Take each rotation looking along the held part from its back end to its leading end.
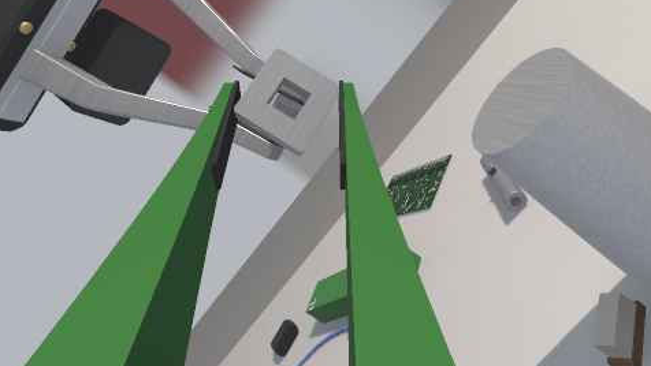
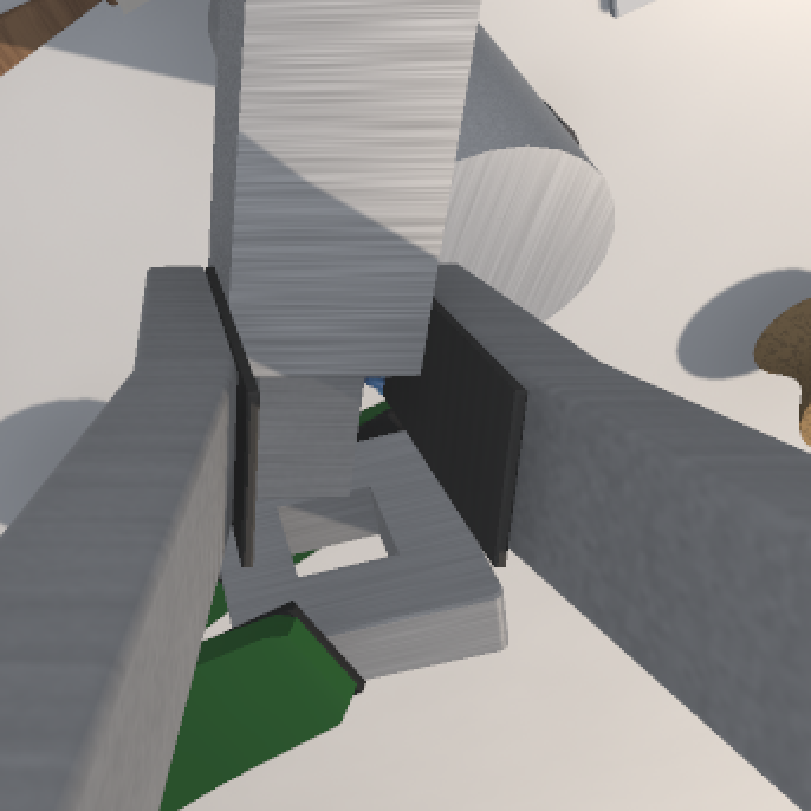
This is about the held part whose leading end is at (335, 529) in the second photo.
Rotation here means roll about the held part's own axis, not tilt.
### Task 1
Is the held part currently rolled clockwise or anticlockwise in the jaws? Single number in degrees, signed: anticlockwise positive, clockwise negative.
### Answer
-30
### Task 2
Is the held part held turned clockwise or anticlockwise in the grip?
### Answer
clockwise
